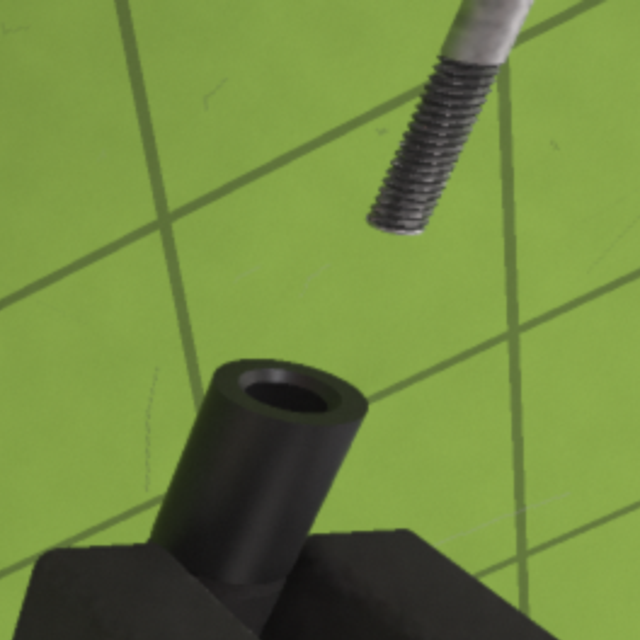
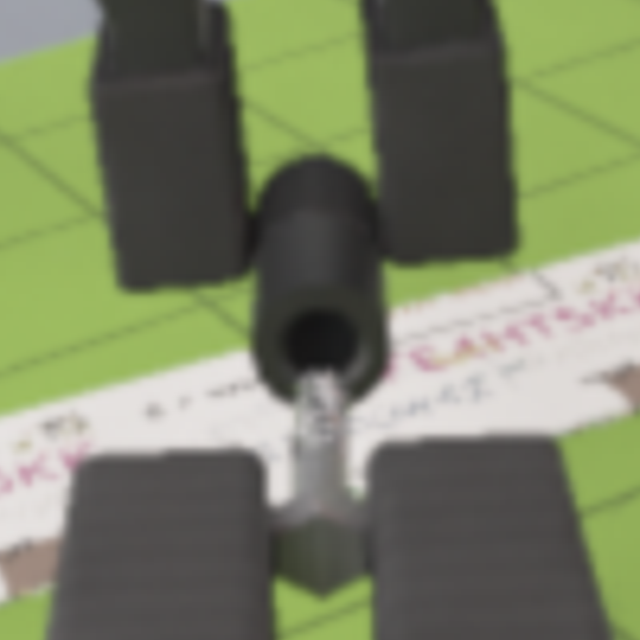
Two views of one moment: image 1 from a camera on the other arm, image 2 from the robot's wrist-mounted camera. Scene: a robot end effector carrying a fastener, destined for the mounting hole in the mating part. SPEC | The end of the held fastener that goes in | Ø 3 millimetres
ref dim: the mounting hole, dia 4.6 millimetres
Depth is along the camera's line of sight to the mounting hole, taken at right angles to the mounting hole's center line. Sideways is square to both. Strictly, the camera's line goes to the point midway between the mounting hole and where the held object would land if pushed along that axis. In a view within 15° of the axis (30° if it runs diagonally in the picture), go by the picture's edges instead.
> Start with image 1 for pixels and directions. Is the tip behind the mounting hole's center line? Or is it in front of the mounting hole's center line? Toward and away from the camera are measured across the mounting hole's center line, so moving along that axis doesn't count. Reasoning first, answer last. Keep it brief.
Image 1: tip at [394, 226], mounting hole at [289, 390]
Image 2: tip at [320, 395], mounting hole at [321, 349]
Let g be the gap along the axis, d the offset away from image 1's camera, and s the offset to the right in image 1
s ≈ 1.5 mm
In image 1 it looks 9.5 mm out along the axis: 0.92 g + 0.4 d = 9.5
In image 2 it looks -0.1 mm across the axis (right is positive): -0.6 d - 0.8 s = -0.1
Solving: g = 11.1 mm, d = -1.8 mm
Answer: In front

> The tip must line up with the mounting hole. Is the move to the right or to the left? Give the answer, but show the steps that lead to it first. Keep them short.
Tip at [394, 226], mounting hole at [289, 390]
Gap along the axis ≈ 11.1 mm
Pushed straight in, it lands at [311, 408]
Its miss has a component of 27.5 px to the right
Scale that way ≈ 18.78 px/mm
Offset = 27.5 / 18.78 = 1.5 mm
Answer: Left

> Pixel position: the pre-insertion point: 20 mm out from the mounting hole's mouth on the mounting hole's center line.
[443, 39]

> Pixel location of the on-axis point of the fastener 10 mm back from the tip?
[484, 29]

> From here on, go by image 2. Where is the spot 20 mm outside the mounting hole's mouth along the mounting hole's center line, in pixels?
[326, 510]

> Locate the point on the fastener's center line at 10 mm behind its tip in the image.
[320, 483]

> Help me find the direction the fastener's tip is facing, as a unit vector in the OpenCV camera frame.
[0.03, -0.36, 0.93]

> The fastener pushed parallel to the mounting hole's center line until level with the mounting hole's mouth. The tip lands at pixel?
[318, 314]
